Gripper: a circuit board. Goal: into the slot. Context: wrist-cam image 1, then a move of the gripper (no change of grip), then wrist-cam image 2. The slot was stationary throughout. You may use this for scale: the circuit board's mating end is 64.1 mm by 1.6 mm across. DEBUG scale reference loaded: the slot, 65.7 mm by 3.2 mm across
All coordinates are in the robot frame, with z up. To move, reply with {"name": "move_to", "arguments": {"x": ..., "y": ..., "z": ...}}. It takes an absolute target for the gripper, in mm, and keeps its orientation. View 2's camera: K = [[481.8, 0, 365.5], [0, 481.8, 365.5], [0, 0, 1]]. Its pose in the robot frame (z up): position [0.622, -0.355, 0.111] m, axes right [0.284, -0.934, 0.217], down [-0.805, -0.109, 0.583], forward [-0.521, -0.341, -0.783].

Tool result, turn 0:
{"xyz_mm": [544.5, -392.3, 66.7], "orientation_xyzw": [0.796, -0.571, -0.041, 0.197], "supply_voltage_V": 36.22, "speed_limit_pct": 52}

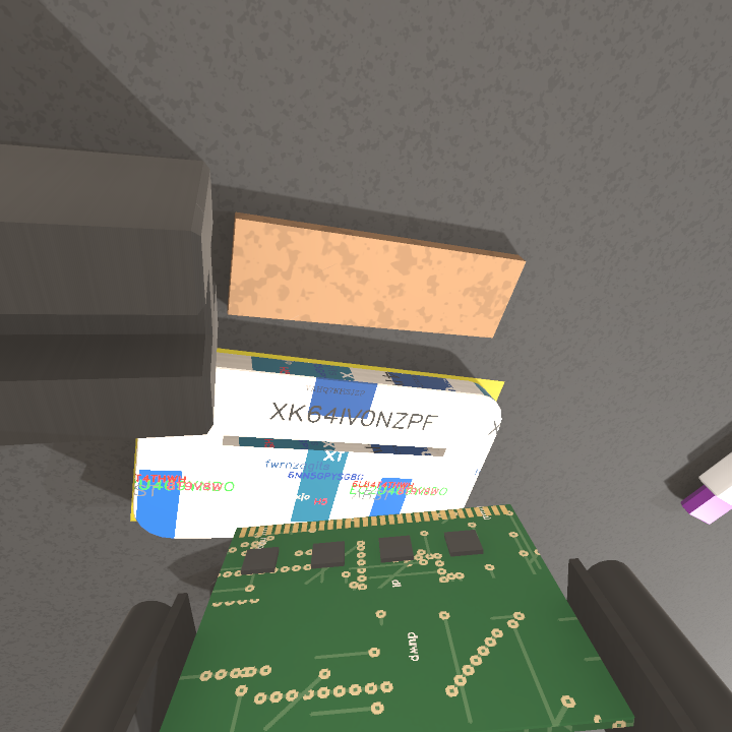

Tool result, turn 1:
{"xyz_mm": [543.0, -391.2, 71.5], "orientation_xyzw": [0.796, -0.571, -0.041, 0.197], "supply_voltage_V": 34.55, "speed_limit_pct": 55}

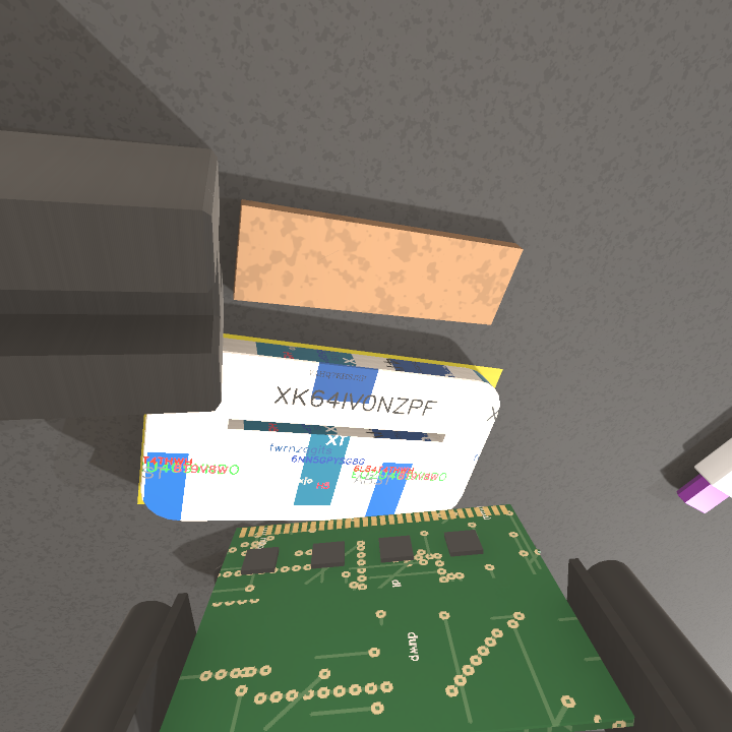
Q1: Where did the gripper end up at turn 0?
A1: [544.5, -392.3, 66.7]

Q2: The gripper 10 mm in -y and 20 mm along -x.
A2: {"name": "move_to", "arguments": {"x": 523.0, "y": -401.2, "z": 71.5}}

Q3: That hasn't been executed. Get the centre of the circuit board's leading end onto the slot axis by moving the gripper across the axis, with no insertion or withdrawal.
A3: {"name": "move_to", "arguments": {"x": 544.4, "y": -391.1, "z": 71.3}}
